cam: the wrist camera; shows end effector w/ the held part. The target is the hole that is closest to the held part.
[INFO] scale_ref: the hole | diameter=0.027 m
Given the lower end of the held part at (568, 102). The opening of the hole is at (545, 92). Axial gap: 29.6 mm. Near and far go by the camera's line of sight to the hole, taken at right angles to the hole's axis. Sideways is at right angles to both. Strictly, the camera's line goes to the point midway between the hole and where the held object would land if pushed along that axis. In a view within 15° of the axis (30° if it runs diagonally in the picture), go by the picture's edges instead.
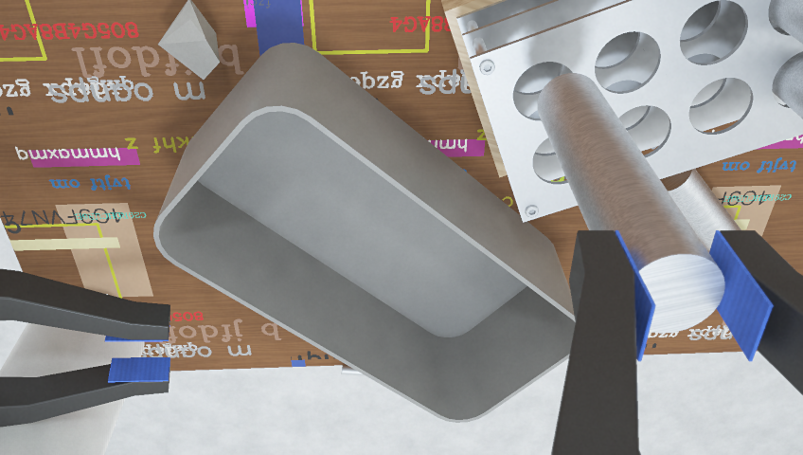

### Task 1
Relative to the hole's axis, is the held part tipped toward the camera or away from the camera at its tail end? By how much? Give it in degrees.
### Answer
4° toward
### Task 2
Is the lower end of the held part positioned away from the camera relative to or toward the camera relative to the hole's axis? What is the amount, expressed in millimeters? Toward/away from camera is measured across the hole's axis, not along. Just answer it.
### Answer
7 mm toward
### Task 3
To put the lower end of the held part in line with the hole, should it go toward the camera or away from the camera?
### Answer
Away
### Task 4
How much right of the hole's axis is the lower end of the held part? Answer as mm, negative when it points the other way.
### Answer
6
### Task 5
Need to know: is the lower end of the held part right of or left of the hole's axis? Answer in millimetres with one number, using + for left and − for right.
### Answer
-6
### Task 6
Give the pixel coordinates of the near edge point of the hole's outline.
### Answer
(531, 66)
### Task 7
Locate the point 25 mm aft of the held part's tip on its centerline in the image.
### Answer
(583, 131)
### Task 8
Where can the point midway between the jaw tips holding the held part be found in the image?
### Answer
(660, 256)
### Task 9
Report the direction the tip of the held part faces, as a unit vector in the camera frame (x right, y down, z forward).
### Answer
[0.00, -0.54, 0.84]
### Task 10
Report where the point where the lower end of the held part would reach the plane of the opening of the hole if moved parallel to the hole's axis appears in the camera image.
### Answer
(550, 70)
